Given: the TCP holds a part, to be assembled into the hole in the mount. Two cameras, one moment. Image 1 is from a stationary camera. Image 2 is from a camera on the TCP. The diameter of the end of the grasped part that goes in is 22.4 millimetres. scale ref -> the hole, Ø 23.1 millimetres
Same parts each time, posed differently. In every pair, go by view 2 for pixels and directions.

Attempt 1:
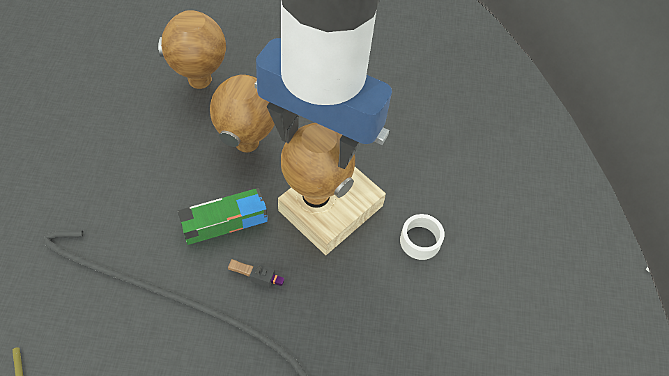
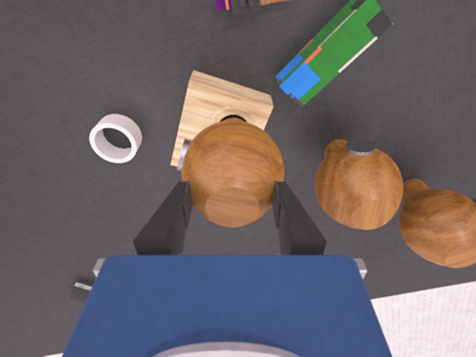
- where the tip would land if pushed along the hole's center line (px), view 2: (233, 129)

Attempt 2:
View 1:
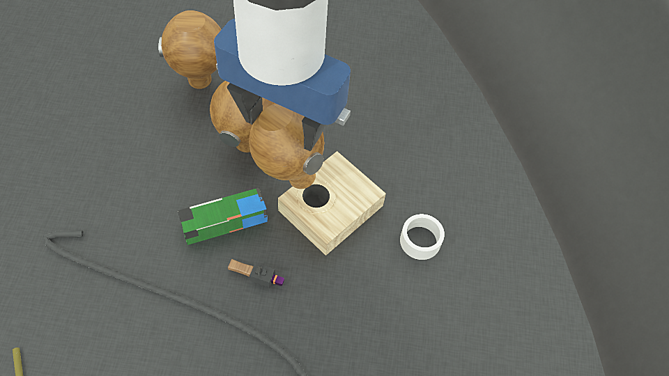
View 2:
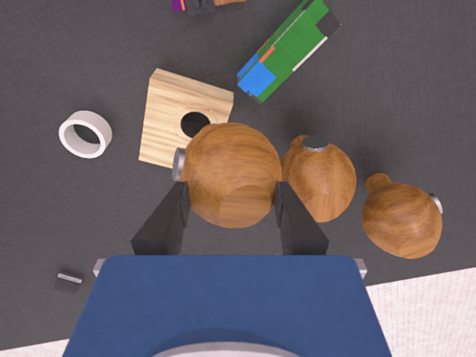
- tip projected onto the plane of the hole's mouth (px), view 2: (214, 127)

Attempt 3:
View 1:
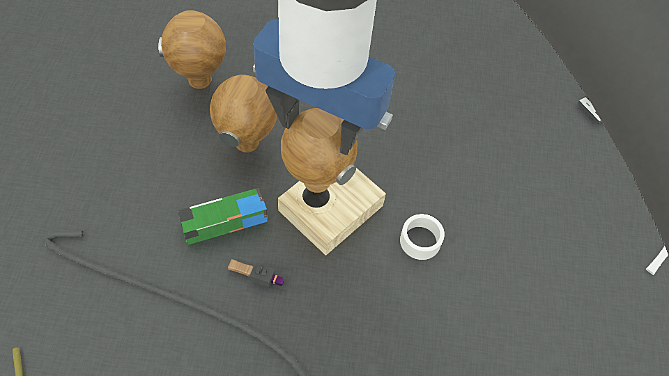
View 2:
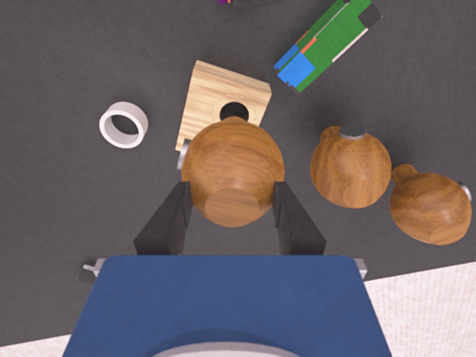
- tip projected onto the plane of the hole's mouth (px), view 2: (234, 115)

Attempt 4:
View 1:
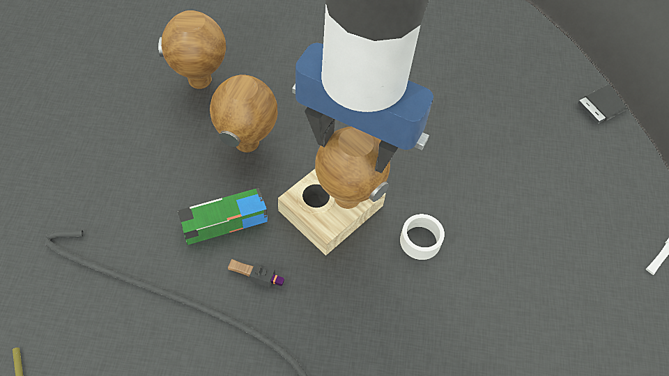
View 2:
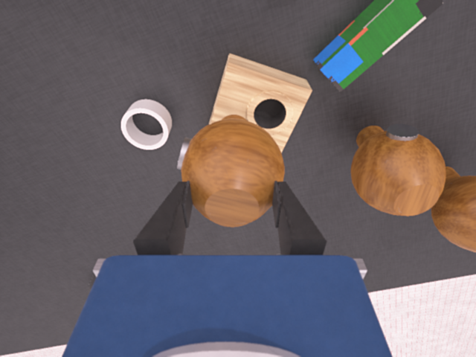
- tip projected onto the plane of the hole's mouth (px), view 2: (234, 124)
